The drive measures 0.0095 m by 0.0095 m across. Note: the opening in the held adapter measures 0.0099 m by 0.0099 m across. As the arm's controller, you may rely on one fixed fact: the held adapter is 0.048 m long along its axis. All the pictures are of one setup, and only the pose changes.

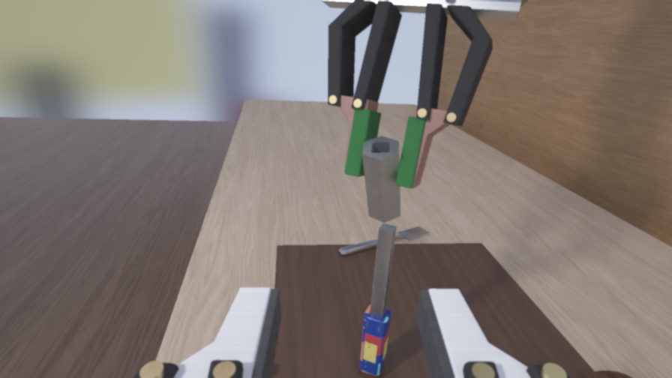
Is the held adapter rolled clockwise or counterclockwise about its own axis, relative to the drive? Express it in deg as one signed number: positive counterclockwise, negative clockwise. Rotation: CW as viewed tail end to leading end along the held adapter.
16
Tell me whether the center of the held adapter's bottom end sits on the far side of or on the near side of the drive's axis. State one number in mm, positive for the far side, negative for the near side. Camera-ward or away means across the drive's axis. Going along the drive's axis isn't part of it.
-4.3
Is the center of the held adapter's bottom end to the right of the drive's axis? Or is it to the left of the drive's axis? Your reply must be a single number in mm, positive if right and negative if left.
-3.0
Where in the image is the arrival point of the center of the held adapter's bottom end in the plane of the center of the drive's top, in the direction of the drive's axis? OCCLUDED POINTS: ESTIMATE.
[382, 230]
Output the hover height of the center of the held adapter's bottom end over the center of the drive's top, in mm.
14.0 mm

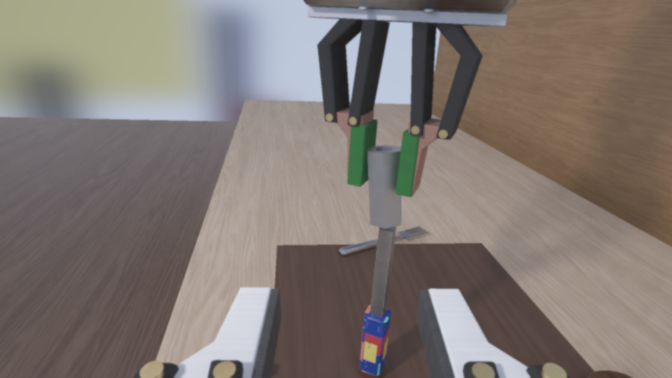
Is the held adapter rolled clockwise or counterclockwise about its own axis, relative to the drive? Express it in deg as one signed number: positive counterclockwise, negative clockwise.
13
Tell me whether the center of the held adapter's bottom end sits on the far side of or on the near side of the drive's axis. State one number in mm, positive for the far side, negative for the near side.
0.8
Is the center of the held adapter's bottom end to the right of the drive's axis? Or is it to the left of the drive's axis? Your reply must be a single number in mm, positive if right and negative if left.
-1.7
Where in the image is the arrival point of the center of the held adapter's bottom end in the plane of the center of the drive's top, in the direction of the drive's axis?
[385, 226]
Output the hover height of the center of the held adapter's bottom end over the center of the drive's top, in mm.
3.7 mm

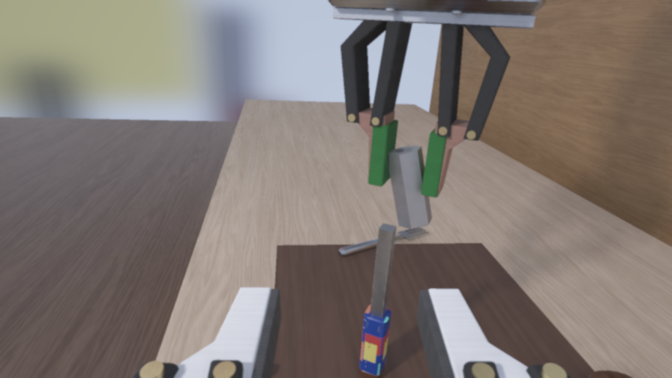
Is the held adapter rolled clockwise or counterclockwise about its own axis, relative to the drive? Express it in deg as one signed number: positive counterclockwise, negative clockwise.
0
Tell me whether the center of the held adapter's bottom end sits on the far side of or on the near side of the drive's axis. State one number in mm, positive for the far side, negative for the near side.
4.1
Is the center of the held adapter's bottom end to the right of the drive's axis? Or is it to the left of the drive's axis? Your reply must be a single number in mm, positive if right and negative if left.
17.1
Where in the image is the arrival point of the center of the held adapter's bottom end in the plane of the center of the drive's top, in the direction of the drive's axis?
[414, 228]
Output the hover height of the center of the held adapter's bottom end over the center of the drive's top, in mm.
4.6 mm

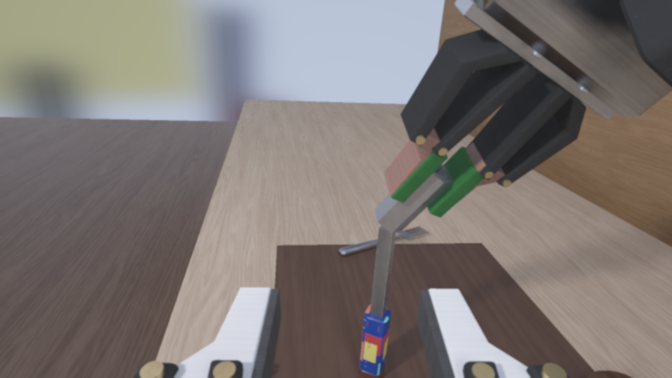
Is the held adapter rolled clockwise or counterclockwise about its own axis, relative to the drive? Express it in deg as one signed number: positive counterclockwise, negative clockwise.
36
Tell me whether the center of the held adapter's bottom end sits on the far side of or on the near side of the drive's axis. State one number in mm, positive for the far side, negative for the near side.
-1.5
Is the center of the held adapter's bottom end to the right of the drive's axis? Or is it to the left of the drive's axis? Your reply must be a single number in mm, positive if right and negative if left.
-0.4
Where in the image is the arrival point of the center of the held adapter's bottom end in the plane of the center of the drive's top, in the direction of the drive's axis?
[387, 228]
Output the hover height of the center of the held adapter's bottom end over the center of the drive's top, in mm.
6.0 mm

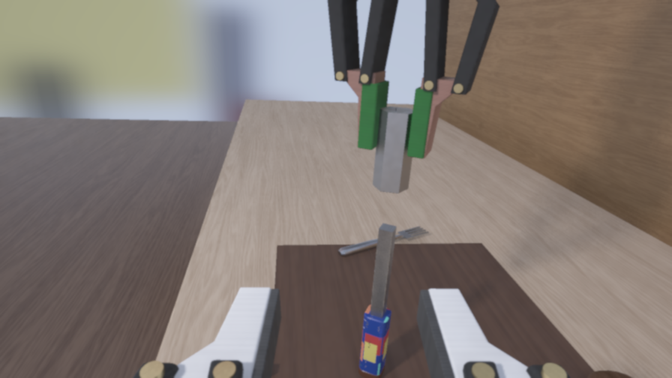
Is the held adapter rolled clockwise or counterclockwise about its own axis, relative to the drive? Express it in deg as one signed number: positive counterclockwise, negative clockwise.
-17
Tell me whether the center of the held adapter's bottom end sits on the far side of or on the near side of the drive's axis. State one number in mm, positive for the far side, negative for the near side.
1.7
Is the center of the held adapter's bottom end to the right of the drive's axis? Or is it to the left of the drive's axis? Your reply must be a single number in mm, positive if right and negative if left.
-1.3
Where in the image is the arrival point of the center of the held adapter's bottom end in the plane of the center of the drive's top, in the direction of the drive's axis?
[385, 226]
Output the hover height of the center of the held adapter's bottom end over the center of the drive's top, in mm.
27.5 mm

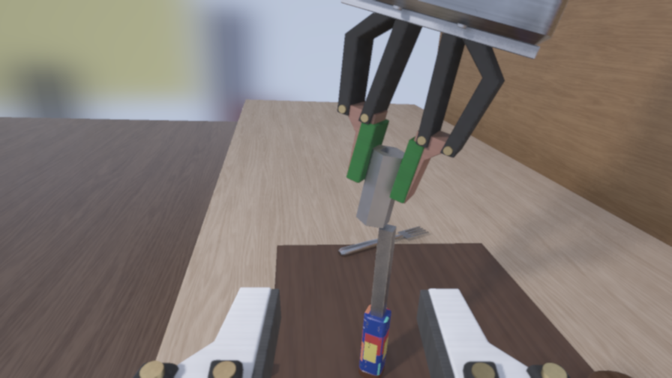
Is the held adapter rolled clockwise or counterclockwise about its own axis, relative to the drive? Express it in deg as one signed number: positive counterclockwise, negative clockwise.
-4
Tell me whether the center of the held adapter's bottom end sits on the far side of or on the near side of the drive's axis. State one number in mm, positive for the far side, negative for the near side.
3.1
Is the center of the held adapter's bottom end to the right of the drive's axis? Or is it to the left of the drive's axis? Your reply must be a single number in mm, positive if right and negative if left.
-10.3
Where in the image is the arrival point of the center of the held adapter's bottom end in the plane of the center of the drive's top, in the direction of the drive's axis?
[372, 223]
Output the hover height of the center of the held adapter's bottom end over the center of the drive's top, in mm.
3.0 mm

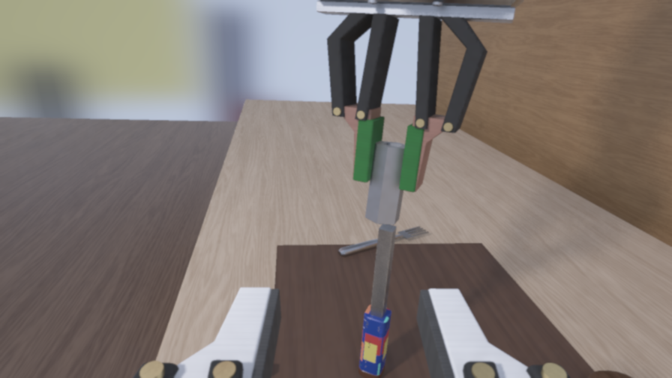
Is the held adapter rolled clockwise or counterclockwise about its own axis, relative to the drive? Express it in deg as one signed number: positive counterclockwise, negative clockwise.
0
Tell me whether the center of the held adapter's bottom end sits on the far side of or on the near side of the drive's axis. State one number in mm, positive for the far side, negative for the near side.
-1.6
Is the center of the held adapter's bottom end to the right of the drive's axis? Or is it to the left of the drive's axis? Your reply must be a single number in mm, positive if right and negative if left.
-4.2
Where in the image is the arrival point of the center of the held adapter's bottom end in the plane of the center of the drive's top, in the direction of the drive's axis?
[381, 227]
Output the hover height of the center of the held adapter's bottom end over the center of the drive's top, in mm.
6.6 mm
